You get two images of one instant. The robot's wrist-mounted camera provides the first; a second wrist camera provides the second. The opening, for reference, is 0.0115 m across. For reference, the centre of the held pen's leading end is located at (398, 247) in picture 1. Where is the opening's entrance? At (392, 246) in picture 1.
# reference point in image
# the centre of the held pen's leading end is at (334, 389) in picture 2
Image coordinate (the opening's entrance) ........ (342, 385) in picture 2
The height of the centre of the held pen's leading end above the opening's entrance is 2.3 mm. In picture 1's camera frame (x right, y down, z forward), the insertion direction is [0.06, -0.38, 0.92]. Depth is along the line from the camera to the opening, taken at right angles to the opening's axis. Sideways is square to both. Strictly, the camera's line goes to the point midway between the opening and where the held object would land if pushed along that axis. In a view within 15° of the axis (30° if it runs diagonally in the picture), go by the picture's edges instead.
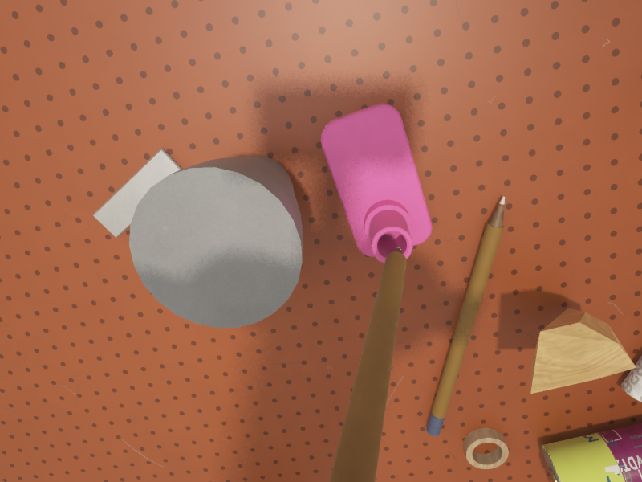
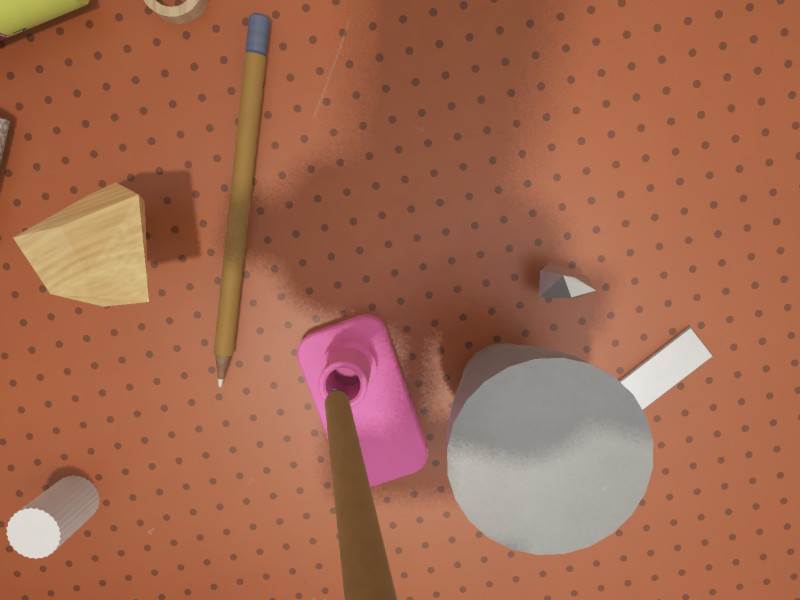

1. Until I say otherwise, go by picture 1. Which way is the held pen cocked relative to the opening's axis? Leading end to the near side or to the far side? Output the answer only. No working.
far side

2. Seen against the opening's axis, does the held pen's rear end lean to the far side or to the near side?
near side

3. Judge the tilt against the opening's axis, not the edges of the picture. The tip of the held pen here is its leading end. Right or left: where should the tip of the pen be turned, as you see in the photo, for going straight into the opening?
left
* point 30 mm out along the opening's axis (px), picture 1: (399, 282)
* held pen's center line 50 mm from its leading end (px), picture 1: (385, 313)
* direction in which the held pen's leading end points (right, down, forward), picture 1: [0.23, -0.35, 0.91]
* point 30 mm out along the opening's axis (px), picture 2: (331, 416)
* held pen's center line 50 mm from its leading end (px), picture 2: (345, 453)
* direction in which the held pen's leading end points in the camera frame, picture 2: [-0.16, -0.14, 0.98]
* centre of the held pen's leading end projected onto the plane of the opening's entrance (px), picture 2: (335, 387)
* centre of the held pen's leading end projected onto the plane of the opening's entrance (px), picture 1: (398, 245)

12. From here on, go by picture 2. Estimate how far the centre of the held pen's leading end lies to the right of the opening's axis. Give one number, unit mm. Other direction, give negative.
-2

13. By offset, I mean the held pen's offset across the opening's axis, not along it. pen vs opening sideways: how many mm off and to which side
2 mm, left
